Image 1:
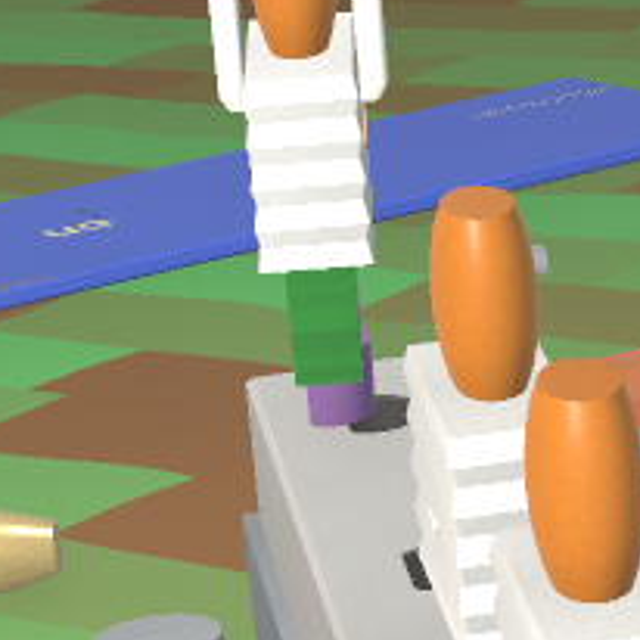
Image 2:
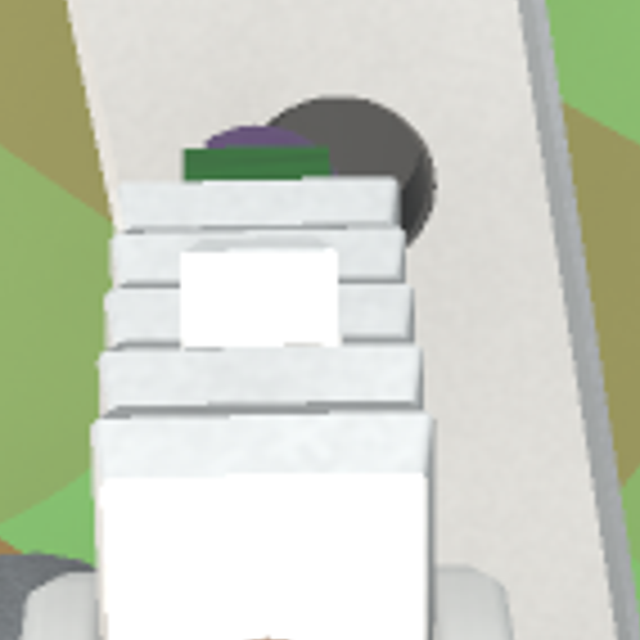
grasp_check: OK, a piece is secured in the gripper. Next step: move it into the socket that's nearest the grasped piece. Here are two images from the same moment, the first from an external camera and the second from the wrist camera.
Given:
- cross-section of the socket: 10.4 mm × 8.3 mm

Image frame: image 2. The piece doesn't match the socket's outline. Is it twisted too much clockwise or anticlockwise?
clockwise
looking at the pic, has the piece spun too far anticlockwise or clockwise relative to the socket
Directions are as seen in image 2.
clockwise
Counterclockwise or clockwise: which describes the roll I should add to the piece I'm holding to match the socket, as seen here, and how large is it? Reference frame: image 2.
Counterclockwise, 9°.
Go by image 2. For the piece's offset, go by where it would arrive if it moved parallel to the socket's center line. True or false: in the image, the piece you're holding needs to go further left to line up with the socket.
False
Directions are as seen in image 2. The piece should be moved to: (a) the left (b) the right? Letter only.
b
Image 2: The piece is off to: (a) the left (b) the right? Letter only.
a
